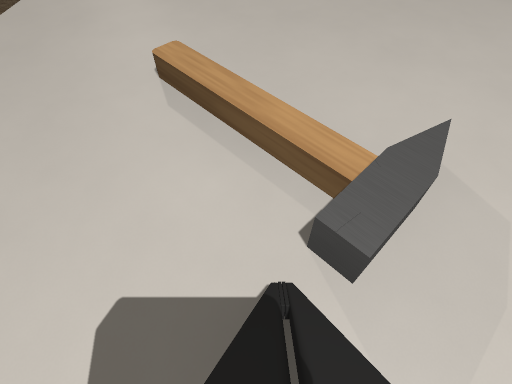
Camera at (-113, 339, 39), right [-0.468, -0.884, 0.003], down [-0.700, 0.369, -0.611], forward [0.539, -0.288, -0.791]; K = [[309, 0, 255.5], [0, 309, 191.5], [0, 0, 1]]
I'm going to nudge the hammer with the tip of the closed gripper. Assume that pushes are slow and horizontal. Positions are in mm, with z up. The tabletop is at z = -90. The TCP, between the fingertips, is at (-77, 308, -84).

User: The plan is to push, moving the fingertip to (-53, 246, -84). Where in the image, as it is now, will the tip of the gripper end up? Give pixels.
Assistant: (363, 189)

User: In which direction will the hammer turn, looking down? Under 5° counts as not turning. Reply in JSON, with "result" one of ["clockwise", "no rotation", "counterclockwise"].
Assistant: {"result": "no rotation"}

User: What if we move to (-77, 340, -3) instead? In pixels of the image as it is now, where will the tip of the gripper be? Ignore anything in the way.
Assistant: (152, 200)

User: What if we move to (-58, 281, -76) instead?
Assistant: (314, 216)
